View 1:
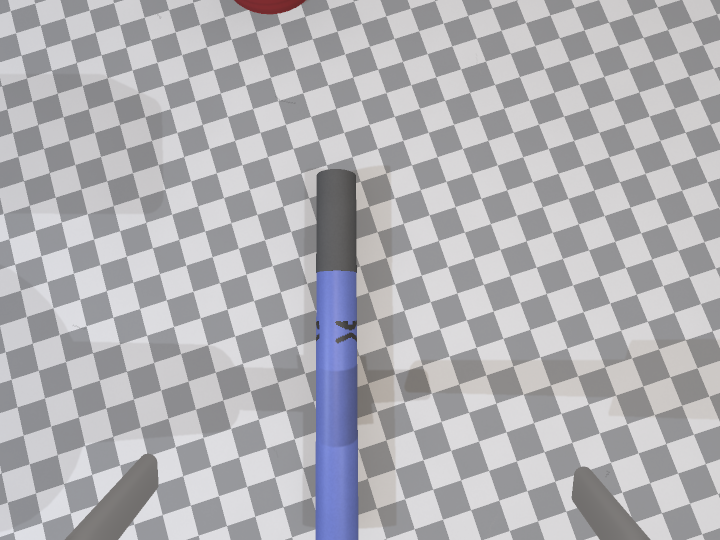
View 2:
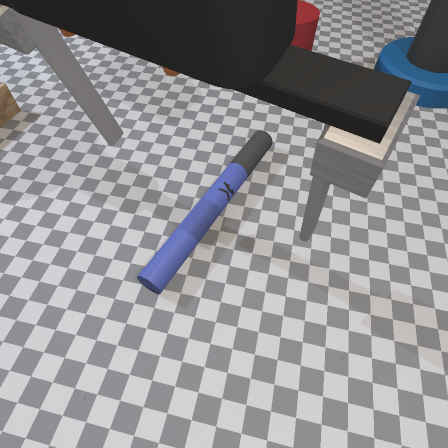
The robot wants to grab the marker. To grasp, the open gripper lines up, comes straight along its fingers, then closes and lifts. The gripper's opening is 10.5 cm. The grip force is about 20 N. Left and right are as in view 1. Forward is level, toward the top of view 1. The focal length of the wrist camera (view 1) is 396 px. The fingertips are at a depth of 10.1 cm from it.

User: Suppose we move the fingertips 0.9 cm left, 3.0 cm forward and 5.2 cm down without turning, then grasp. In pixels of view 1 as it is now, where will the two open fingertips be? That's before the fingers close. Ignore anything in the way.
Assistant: (208, 341) and (473, 347)

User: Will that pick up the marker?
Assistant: Yes
